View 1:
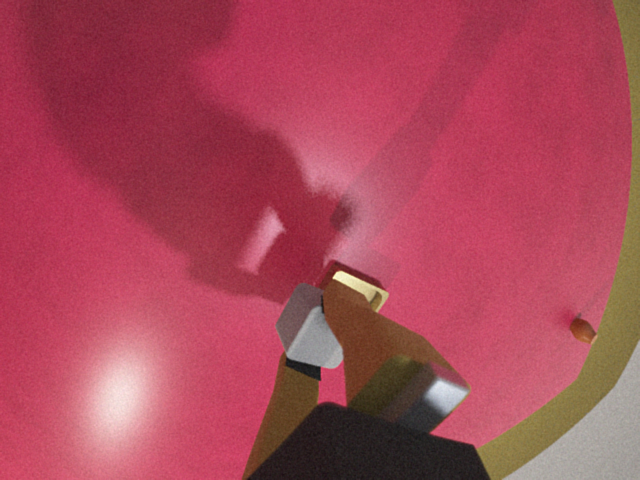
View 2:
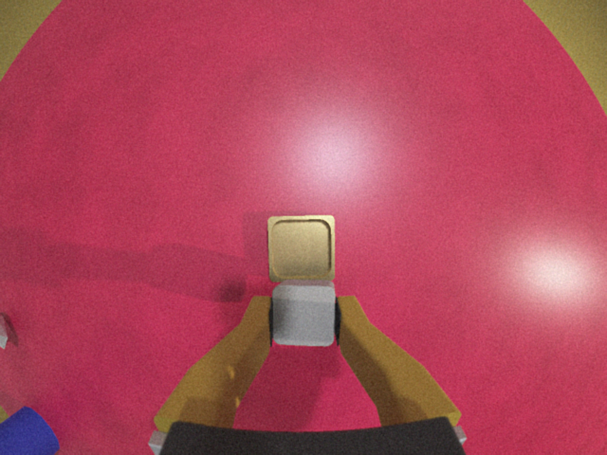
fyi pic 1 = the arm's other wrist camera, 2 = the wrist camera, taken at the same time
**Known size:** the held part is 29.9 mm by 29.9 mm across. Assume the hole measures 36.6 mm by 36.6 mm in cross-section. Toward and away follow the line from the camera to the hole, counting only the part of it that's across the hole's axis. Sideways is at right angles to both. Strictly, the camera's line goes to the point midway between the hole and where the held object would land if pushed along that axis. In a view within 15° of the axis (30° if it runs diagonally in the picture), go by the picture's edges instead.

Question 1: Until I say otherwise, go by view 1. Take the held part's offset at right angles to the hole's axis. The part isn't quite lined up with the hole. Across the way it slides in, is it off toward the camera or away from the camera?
toward
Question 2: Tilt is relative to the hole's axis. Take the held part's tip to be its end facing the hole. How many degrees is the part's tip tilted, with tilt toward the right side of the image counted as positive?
-8.7°
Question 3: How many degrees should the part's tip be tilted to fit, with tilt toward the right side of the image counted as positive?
8.7°
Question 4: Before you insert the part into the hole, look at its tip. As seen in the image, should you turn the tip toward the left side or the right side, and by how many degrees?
The right side, 8.7 degrees
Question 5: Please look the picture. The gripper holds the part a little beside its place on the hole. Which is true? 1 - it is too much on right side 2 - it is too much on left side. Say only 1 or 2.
2
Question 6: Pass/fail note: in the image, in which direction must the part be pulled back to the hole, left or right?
Right
